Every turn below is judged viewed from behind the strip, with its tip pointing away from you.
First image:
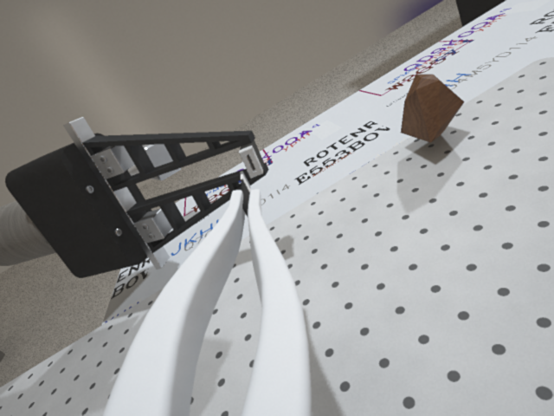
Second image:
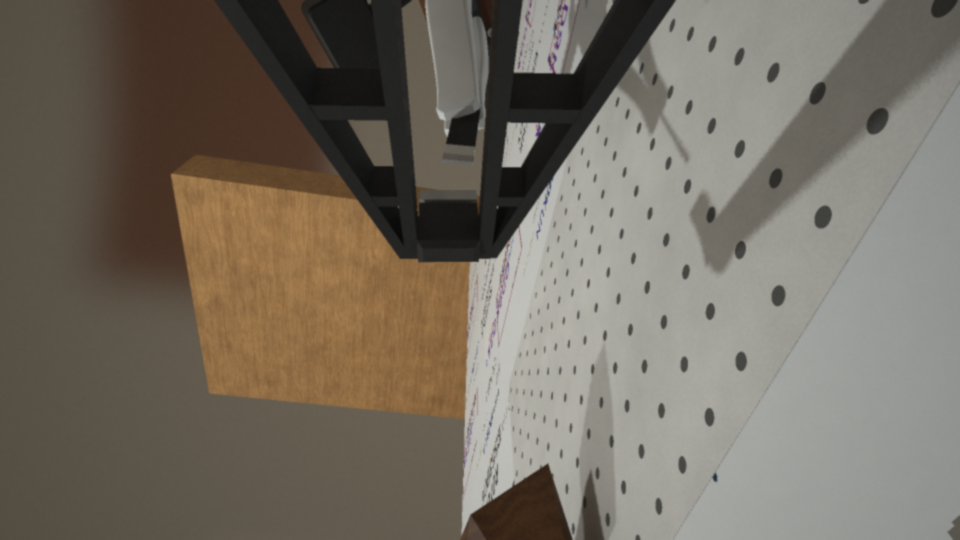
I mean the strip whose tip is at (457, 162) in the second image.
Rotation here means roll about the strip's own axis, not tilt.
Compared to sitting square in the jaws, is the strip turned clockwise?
no
